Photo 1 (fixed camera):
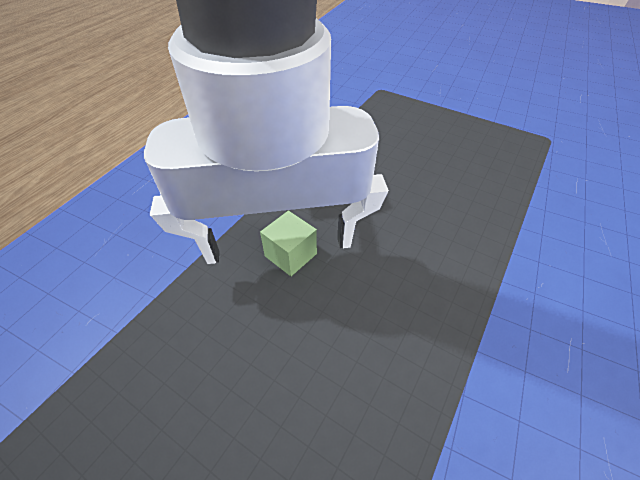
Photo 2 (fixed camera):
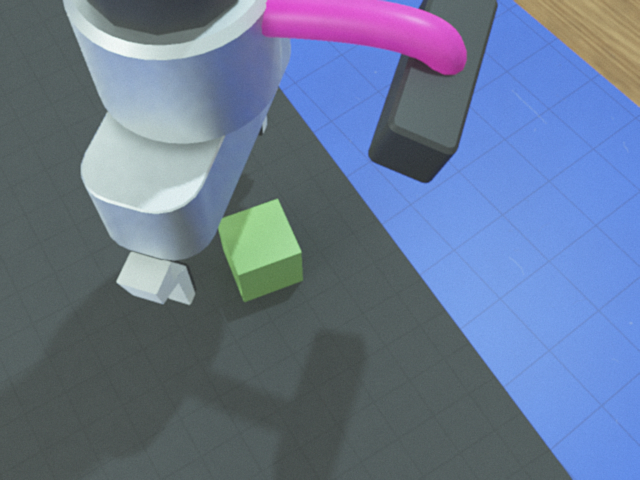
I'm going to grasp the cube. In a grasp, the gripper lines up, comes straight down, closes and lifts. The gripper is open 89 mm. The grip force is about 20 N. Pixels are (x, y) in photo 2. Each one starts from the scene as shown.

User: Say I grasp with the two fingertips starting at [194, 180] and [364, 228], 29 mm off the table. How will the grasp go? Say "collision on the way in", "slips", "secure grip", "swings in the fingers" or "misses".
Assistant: slips

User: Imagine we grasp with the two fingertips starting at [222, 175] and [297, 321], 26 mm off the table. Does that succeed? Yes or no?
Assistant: Yes

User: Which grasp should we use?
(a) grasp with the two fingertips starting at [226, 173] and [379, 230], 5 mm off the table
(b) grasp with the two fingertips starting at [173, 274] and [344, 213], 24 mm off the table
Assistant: (b)

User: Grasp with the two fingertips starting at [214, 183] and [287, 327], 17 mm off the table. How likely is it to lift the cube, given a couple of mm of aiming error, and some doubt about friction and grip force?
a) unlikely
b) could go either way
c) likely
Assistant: c

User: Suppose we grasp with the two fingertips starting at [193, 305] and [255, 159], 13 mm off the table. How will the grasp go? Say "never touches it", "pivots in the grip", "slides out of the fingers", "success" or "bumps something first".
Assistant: slides out of the fingers

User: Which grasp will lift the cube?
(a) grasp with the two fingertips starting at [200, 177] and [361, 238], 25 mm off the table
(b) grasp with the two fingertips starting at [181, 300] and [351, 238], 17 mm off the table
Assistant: (b)

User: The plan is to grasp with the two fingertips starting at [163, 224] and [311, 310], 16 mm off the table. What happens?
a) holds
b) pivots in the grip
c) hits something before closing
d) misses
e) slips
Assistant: e

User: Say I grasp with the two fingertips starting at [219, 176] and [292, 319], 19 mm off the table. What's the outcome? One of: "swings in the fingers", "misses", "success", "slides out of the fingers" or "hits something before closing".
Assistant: success

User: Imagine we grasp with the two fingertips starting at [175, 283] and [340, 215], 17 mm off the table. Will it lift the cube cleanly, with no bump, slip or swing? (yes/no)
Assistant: yes
